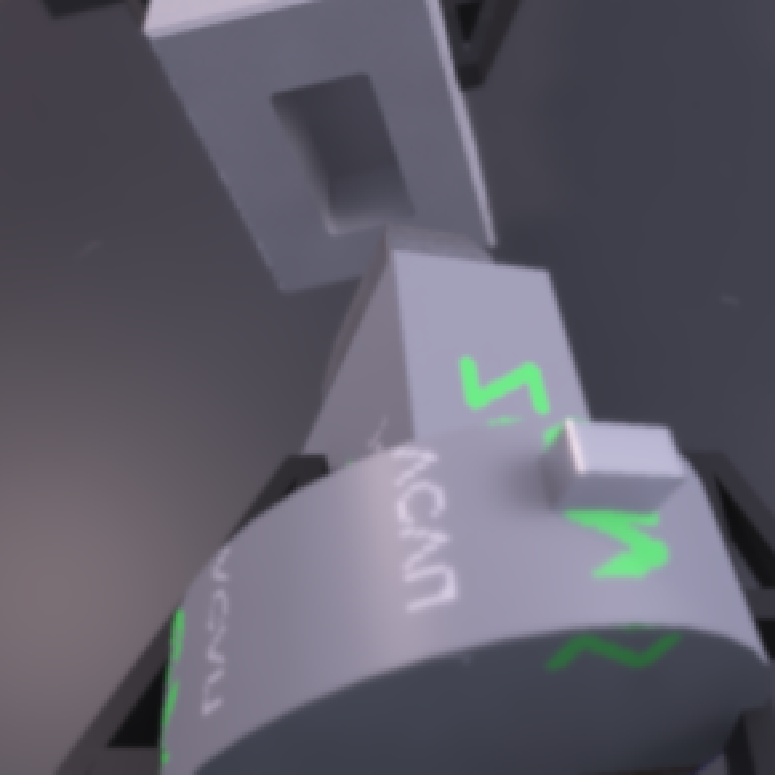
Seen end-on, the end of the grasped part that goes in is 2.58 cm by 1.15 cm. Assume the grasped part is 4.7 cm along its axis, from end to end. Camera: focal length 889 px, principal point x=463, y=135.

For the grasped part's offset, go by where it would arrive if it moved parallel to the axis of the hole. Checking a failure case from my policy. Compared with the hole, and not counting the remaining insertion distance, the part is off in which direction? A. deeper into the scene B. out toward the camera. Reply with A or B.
B

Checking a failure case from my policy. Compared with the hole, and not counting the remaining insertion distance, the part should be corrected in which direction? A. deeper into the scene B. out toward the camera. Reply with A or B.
A

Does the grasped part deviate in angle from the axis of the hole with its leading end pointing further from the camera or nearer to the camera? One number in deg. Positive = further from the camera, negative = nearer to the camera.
0.2

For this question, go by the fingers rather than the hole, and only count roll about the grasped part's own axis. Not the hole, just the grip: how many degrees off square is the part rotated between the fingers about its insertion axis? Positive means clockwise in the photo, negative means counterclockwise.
23.2°

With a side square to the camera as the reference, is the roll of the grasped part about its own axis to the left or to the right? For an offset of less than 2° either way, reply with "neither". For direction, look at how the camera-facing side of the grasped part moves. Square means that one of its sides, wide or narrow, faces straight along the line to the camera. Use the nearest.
right

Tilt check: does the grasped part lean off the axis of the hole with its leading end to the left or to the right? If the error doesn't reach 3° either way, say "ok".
ok

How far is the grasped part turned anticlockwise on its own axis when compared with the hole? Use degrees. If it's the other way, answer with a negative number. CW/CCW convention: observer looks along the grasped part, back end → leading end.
-31.4
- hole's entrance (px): x=347, y=160
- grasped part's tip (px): x=397, y=292
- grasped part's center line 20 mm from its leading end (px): x=416, y=452
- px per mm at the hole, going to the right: 7.5
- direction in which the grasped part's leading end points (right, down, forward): [-0.15, -0.65, 0.75]
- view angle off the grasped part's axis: 50.6°
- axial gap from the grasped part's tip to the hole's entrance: 24.3 mm
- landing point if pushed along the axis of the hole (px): x=384, y=150
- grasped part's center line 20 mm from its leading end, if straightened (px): x=413, y=453
